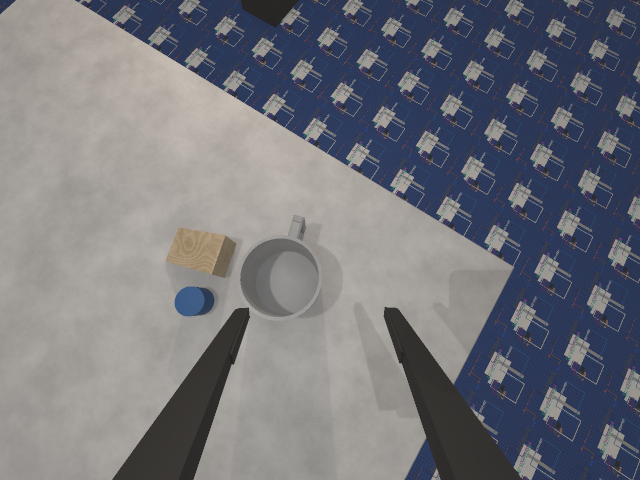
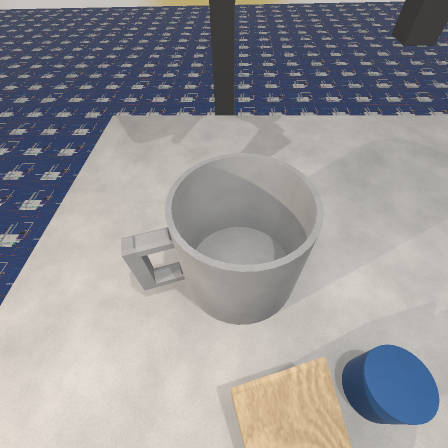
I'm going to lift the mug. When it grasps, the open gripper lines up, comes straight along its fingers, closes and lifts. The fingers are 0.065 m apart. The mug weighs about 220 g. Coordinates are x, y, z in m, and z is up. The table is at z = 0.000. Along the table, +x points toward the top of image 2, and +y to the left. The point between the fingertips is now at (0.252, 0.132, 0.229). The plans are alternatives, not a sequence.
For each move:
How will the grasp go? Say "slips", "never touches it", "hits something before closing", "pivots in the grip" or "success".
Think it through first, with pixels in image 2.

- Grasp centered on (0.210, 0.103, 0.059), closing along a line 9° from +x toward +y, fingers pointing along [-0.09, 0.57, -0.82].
Open fingertips: (282, 181) and (318, 261)
Their height above the table: 0.059 m
Way in: clear.
The fingers overlap it by 0.016 m from their tips.
They meet a corner or a slope.
That's too steep for friction to hold.
Answer: slips

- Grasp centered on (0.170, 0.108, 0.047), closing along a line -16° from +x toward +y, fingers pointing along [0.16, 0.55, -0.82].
Open fingertips: (290, 342) and (303, 238)
Their height above the table: 0.047 m
Way in: a finger hits the mug at (311, 230).
Answer: hits something before closing

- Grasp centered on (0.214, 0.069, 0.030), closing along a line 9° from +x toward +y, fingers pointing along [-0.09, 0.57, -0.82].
Open fingertips: (318, 204) and (357, 277)
Their height above the table: 0.030 m
Way in: clear.
Between the pads: nothing. They close 0.030 m to the side of it.
Answer: never touches it
